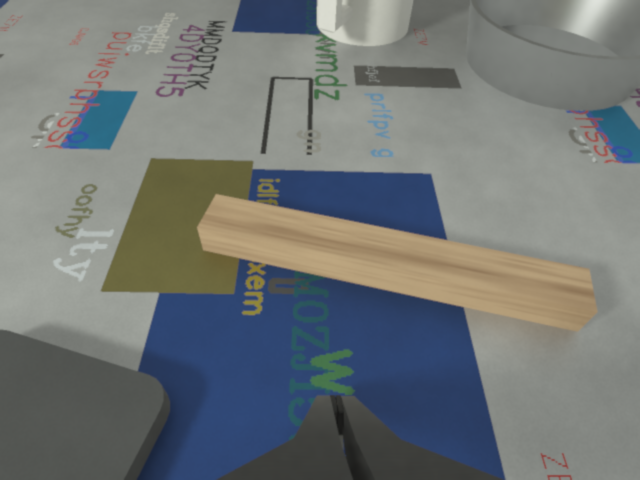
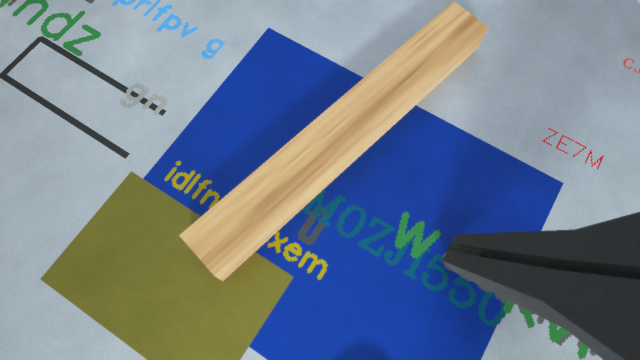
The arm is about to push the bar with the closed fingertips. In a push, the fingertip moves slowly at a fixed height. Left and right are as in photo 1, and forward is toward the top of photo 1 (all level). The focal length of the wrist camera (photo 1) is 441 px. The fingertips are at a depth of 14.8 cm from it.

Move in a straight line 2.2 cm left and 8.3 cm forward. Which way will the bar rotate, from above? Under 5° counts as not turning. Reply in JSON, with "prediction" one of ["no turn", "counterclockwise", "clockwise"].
{"prediction": "clockwise"}
